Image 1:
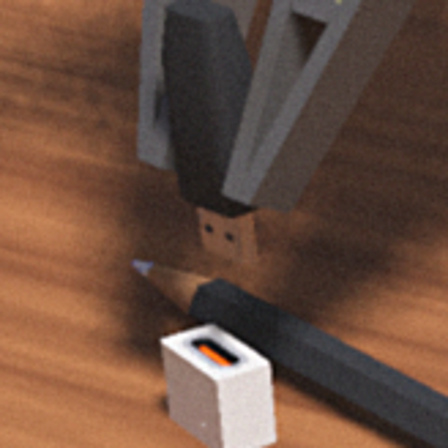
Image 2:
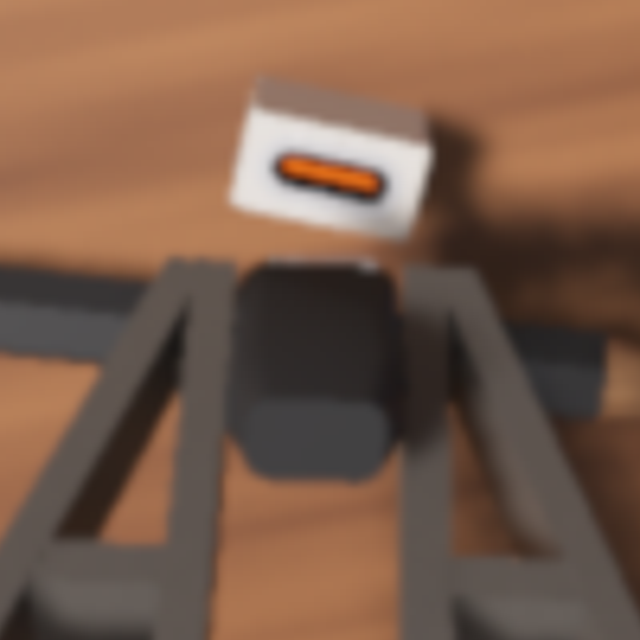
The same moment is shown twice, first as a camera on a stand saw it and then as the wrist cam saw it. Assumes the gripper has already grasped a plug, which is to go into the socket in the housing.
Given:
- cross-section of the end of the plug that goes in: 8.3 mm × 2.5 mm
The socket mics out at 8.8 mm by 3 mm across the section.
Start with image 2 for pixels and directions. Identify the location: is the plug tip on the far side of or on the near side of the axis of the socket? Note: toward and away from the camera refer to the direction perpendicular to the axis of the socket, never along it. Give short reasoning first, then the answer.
Image 2: tip at [319, 274], socket at [330, 177]
Image 1: tip at [230, 255], socket at [214, 351]
Let g be the gap along the axis, d the offset away from image 2's camera, and s the offset to the right in image 2
s ≈ -0.6 mm
In image 2 it looks 6.6 mm out along the axis: 0.29 g + 0.96 d + 0.01 s = 6.6
In image 1 it looks 11.2 mm out along the axis: 0.89 g + 0.29 d + 0.35 s = 11.2
Solving: g = 11.7 mm, d = 3.3 mm
Answer: Far side
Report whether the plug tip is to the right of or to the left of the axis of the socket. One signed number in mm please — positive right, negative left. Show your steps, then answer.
Tip at [319, 274], socket at [330, 177]
Gap along the axis ≈ 11.8 mm
Pushed straight in, it lands at [320, 220]
Its miss has a component of 8.0 px left
Scale that way ≈ 13.85 px/mm
Offset = 8.0 / 13.85 = 0.6 mm
Answer: -0.6
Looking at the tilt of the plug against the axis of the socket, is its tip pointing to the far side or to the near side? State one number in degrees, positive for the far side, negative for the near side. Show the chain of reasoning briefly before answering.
If it were straight, the plug would be seen about 19° from end-on
It's seen about 17° from end-on
Its back end leans 19 - 17 = 2° to the near side, so its tip points to the far side
Answer: 2
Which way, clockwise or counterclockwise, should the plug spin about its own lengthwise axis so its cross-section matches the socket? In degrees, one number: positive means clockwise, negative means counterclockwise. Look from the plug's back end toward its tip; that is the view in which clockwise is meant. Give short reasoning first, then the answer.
Across its tip, its midline runs from [258, 272] to [379, 277]
Matched to the socket, that would run from [259, 262] to [378, 287]
So it's rolled about 10° counterclockwise
Answer: 10
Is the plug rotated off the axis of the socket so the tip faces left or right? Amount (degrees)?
0°
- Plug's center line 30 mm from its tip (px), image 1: [199, 10]
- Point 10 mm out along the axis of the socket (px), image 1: [207, 276]
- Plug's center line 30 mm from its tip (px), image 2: [315, 440]
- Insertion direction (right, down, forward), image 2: [-0.02, -0.27, 0.96]
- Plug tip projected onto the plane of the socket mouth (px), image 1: [238, 343]
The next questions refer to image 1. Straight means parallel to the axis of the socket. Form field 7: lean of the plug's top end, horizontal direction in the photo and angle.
Left, 2°
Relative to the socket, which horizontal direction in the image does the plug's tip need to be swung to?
Left
